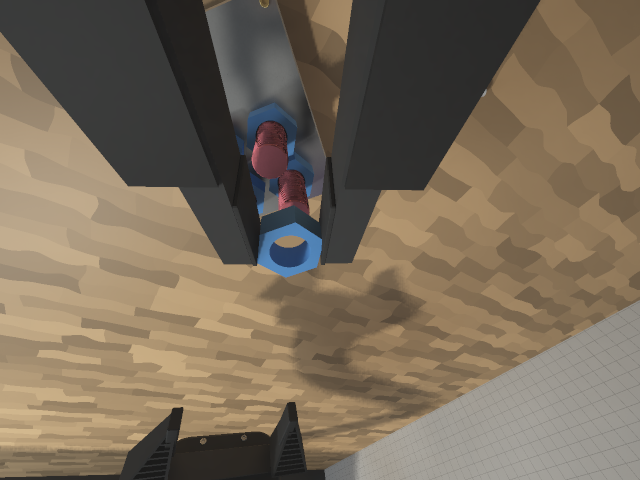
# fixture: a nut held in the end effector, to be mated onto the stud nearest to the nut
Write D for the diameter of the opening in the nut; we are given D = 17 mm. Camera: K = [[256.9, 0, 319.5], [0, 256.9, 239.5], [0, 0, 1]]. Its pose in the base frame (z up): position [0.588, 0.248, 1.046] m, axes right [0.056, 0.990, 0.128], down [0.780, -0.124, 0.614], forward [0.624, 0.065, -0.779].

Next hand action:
Move the nut 3.2 mm to the right. Then guide it straight on.
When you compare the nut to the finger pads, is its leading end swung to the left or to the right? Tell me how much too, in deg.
left, 4 degrees
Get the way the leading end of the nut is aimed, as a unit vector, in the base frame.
[0.01, 0.00, -1.00]
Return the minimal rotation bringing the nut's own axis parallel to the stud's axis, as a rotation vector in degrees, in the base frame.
[0, 1, 0]
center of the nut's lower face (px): [289, 233]
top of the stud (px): [294, 214]
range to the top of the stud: 13.0 cm
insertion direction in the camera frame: [-0.13, -0.61, 0.78]
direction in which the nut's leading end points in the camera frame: [-0.13, -0.60, 0.79]
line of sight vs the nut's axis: 36 degrees
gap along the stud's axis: 14.9 mm
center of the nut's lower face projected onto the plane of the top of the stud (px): [288, 215]
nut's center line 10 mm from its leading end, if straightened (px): [289, 247]
